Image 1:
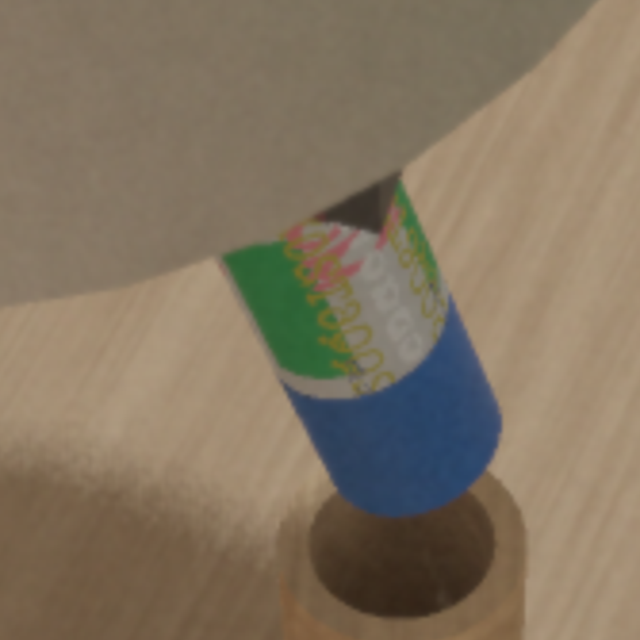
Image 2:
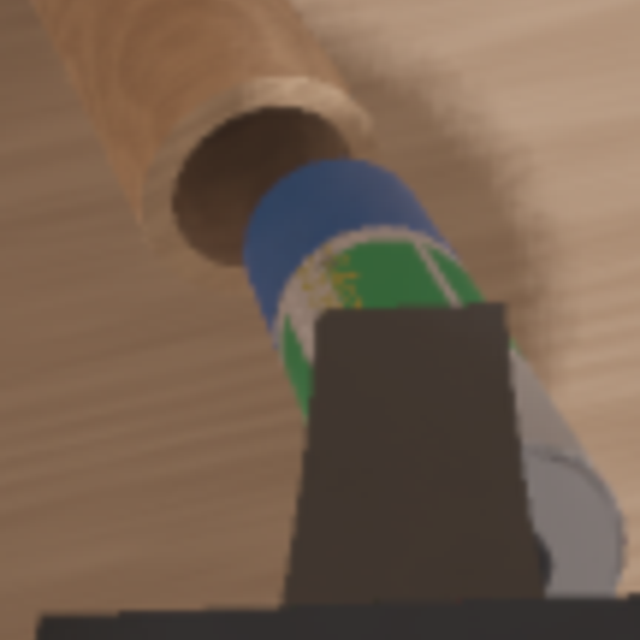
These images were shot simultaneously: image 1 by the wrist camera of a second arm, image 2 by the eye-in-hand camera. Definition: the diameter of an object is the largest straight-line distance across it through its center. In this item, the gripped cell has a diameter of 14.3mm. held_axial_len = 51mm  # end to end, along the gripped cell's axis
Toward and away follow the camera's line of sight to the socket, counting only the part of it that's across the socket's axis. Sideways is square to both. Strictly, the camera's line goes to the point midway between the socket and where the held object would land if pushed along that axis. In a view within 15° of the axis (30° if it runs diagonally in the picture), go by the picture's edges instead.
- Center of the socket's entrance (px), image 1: x=401, y=542
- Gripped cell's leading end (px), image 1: x=414, y=442
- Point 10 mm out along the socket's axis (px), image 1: x=400, y=463
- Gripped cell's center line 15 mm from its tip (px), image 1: x=357, y=323
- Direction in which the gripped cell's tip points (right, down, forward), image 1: [0.30, 0.41, 0.86]
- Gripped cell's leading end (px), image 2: x=336, y=245
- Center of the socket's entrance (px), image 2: x=264, y=188
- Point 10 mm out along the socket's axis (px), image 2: x=304, y=256
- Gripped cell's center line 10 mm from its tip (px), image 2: x=361, y=294
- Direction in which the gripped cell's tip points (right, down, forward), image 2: [-0.18, -0.28, 0.94]
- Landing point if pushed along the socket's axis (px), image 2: x=297, y=182
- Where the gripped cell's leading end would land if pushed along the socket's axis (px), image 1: x=415, y=517
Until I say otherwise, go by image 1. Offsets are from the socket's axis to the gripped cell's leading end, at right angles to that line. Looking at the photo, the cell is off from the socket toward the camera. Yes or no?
No
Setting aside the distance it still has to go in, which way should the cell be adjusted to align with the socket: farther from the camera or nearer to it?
Nearer
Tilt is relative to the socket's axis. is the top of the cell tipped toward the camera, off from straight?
yes
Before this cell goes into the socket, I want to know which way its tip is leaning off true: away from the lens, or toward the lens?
Away from the lens
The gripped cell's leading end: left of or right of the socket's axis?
Right
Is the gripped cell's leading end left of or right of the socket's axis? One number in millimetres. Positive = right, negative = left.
1
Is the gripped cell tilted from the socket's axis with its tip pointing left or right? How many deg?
16 degrees right
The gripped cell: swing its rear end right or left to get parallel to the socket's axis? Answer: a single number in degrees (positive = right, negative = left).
16
